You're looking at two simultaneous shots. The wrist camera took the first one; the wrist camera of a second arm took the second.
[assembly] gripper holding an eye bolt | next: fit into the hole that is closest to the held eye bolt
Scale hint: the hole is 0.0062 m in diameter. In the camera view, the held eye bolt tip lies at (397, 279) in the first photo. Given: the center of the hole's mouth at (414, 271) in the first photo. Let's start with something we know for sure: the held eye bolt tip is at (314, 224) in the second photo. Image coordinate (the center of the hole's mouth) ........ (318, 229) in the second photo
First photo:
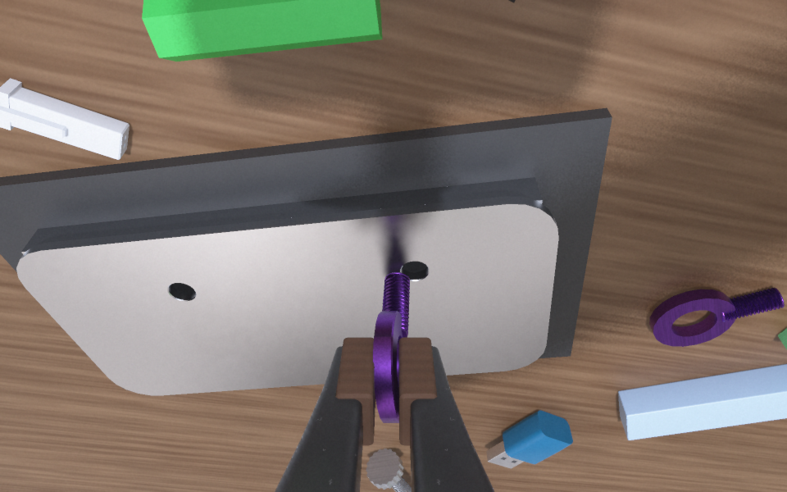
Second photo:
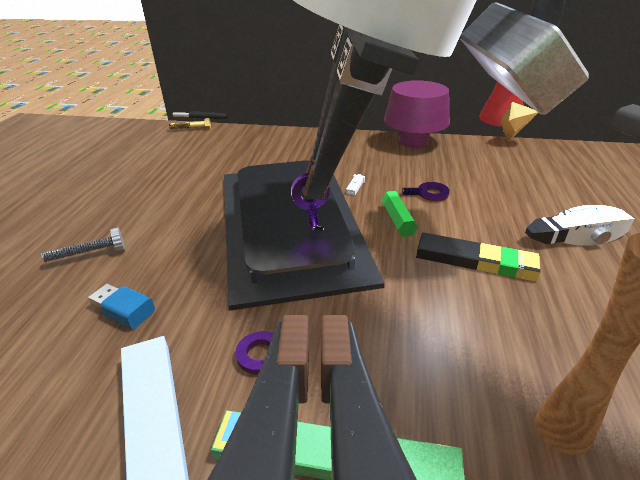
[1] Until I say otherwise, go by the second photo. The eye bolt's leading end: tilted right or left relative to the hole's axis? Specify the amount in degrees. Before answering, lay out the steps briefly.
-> Leading end at (314, 224)
30 mm back along its center line: (308, 178)
If it were straight, that would be at (312, 179)
The difference has a component of 4.0 px left
At about 1.8 px/mm, that's 4.0 / 1.8 = 2.2 mm
Its tail end leans asin(2.2 / 30) = 4° that way, so its leading end points right
So: Right, 4°
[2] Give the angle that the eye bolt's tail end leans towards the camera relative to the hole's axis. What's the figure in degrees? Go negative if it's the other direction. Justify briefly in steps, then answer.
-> Leading end at (314, 224)
30 mm back along its center line: (308, 178)
If it were straight, that would be at (312, 179)
The difference has a component of 1.2 px farther from the camera
At about 0.86 px/mm, that's 1.2 / 0.86 = 1.4 mm
Its tail end leans asin(1.4 / 30) = 3° that way, so its leading end points closer to the camera
So: -3
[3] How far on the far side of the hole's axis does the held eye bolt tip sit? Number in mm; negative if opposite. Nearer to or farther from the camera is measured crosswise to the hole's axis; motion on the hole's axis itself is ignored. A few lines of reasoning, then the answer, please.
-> The second photo: leading end at (314, 224), hole at (318, 229)
The first photo: leading end at (397, 279), hole at (414, 271)
Let g be the gap along the axis, d the offset away from the second photo's camera, and s the offset to the right in the second photo
s ≈ -2.3 mm
In the second photo it looks 2.7 mm out along the axis: 0.82 g + 0.57 d = 2.7
In the first photo it looks -4.1 mm across the axis (right is positive): -1.0 d + 0.09 s = -4.1
Solving: g = 0.6 mm, d = 3.9 mm
So: 3.9
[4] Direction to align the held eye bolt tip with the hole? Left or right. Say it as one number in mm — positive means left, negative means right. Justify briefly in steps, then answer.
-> Leading end at (314, 224), hole at (318, 229)
Gap along the axis ≈ 0.6 mm
Pushed straight in, it lands at (314, 225)
Its miss has a component of 3.8 px left
Scale that way ≈ 1.69 px/mm
Offset = 3.8 / 1.69 = 2.2 mm
So: -2.2
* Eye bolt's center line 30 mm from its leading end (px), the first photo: (390, 402)
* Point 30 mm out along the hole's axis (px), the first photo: (419, 388)
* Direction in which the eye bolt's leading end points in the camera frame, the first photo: [0.05, -0.74, 0.67]
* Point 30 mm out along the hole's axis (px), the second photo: (317, 184)
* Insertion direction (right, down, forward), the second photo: [0.01, 0.80, 0.59]
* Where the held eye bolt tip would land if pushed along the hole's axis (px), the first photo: (397, 277)
